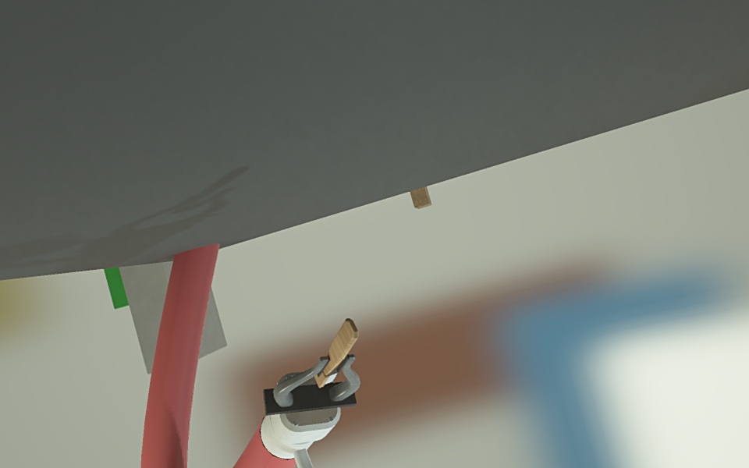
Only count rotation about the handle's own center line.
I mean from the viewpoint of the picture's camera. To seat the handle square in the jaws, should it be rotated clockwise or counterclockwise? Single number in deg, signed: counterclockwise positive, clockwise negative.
-15
